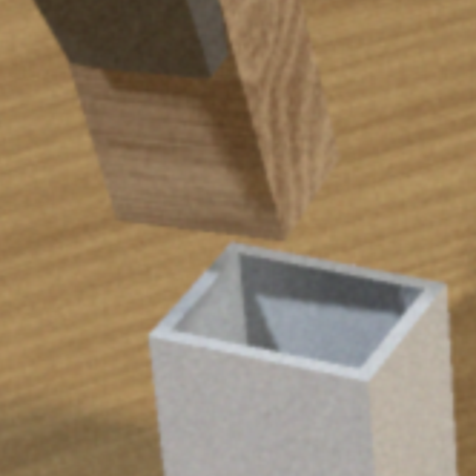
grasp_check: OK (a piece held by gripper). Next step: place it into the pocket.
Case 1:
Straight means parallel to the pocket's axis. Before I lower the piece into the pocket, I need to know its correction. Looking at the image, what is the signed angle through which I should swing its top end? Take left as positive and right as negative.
-8°
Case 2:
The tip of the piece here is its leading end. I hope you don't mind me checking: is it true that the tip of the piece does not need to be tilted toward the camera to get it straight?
No
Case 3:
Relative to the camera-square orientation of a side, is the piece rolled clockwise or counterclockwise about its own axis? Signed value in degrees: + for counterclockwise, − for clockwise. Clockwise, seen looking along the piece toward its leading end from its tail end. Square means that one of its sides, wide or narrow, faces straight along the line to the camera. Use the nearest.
-35
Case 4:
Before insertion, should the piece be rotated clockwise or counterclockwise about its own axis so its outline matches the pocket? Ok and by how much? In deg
0°
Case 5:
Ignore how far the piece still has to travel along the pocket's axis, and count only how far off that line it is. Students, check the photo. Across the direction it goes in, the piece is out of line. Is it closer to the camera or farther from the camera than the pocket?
Farther
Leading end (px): [228, 189]
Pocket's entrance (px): [297, 309]
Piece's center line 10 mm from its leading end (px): [200, 89]
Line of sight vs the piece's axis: 54°
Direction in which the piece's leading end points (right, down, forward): [0.24, 0.67, 0.70]
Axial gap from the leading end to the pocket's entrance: 1.01 cm
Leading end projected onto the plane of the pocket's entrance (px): [238, 296]
